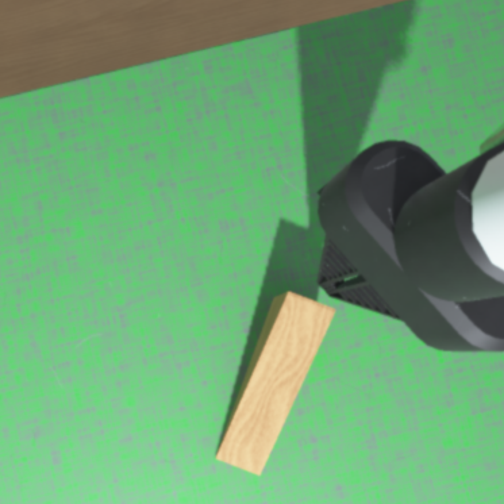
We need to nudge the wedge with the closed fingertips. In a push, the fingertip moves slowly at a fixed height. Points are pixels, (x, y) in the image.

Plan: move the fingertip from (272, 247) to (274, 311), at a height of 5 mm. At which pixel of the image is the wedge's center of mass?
(279, 362)

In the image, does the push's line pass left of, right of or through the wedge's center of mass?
Through it

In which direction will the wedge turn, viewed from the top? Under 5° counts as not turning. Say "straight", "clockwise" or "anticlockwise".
straight
